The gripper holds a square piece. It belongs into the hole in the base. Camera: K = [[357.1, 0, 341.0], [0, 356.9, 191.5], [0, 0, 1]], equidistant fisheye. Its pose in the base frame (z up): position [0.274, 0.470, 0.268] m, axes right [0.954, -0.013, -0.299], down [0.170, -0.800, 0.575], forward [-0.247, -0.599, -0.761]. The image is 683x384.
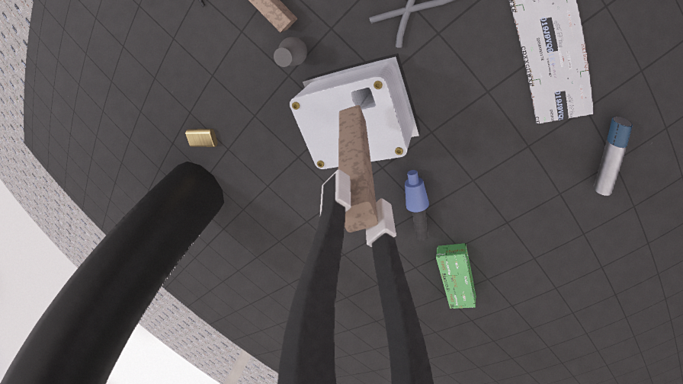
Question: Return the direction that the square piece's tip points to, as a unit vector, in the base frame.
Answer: [-0.30, 0.02, -0.95]

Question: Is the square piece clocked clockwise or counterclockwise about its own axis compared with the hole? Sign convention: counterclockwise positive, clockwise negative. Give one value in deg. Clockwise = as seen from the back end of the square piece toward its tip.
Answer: -1

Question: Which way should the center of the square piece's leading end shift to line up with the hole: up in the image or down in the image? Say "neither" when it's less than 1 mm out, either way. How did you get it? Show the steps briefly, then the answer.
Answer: Tip at x=352, y=117, hole at x=363, y=99
Gap along the axis ≈ 19.7 mm
Pushed straight in, it lands at x=360, y=105
Its miss has a component of 6.7 px down in the image
Scale that way ≈ 1.35 px/mm
Offset = 6.7 / 1.35 = 5.0 mm
=> Up

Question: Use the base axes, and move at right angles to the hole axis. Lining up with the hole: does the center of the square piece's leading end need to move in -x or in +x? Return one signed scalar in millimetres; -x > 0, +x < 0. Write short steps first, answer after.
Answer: Move right ≈ 1.8 mm, along [1.00, -0.01, 0.00]
Move down in the image ≈ -5.0 mm, along [-0.01, -1.00, 0.00]
x: 1.8 × 1.0 + -5.0 × -0.01 = 1.8 mm
=> -1.8

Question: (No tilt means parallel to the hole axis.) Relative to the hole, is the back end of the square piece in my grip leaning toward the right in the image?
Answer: Yes

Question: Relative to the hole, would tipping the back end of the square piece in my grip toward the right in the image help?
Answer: No

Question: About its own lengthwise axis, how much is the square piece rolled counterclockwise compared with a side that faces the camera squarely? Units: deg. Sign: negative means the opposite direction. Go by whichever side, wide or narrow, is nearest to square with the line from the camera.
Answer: 16

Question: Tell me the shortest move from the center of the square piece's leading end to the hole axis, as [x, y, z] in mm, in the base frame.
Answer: [1.8, 5.0, 0.0]

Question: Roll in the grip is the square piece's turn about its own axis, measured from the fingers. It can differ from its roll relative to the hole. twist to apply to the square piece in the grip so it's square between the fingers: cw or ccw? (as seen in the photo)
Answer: ccw

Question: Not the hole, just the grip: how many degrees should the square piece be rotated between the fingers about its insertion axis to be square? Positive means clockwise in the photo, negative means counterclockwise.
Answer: -31°

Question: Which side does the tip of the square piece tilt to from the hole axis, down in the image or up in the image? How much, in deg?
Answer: Up, 1 degree

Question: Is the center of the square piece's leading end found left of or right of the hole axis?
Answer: Left

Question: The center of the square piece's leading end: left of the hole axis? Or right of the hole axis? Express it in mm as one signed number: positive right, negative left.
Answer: -1.8
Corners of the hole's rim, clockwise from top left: x=349, y=91, x=369, y=87, x=376, y=106, x=356, y=110
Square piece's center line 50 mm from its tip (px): x=355, y=159
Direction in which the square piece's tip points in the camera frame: [0.00, -0.62, 0.79]
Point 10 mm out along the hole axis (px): x=359, y=104
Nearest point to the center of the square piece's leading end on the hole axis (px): x=355, y=110
